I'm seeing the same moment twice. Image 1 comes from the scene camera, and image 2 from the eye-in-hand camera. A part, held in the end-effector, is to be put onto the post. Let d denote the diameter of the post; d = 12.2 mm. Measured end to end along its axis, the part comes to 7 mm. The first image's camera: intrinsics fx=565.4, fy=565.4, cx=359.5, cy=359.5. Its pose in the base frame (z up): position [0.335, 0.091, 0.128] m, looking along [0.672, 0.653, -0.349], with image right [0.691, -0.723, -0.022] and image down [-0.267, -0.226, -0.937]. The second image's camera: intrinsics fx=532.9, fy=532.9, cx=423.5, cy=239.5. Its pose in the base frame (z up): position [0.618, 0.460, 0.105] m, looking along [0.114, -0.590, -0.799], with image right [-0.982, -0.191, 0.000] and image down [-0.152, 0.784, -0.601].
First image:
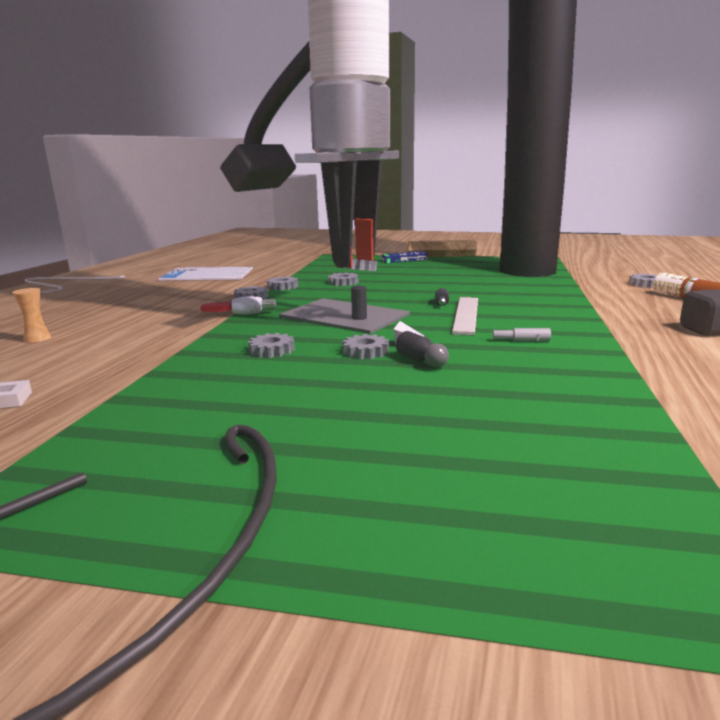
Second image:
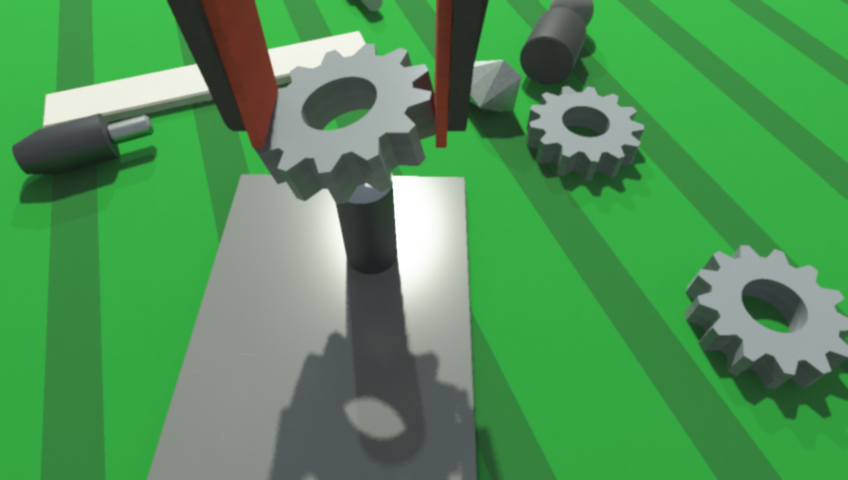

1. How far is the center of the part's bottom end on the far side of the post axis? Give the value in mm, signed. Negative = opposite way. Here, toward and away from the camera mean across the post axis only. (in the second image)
-2

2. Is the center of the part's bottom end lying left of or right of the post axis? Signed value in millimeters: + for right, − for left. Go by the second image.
-1

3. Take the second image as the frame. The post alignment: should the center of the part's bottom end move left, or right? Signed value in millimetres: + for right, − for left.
1

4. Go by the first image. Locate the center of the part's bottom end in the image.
(355, 269)

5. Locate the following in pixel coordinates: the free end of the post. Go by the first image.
(358, 287)

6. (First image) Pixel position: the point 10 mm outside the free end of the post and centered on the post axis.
(358, 274)

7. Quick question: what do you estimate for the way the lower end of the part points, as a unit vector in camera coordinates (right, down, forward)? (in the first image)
[-0.09, 0.98, 0.16]

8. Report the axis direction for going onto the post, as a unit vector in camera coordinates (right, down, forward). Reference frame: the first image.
[0.02, 0.94, 0.35]

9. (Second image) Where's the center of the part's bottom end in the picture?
(353, 134)

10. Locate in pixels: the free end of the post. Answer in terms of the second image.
(362, 180)

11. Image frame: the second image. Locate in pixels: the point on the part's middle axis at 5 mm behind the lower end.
(343, 113)

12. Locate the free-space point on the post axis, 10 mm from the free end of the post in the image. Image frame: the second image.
(357, 142)

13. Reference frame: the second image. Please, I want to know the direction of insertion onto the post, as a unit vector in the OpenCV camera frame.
[0.00, 0.60, 0.80]

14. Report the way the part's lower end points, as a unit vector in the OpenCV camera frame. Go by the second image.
[0.22, 0.58, 0.79]

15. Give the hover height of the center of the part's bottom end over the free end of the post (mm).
14 mm

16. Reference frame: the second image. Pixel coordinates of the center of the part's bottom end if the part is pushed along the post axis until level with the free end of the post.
(360, 188)

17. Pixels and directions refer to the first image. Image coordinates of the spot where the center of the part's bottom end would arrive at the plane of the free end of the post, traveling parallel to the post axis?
(356, 287)

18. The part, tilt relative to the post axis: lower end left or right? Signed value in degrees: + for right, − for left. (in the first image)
-6

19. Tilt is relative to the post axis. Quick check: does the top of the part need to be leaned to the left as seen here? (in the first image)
Yes.
